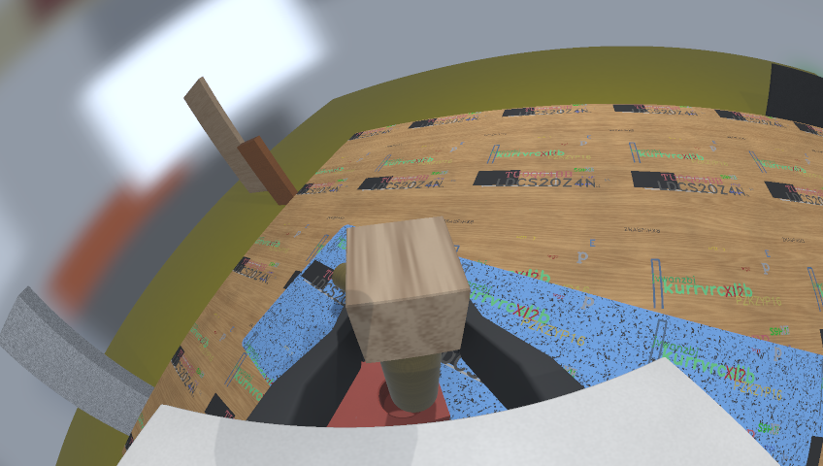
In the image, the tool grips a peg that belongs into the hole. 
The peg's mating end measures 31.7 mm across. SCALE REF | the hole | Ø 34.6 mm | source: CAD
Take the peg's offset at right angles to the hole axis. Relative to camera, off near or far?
Near

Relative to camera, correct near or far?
Far

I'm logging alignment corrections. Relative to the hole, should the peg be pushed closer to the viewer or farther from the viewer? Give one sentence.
It should be pushed farther from the viewer.

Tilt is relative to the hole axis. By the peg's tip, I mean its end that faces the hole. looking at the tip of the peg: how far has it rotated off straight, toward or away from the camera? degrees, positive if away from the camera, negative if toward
+3°

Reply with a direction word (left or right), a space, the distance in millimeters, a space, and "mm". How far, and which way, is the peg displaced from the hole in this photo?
right 7.9 mm
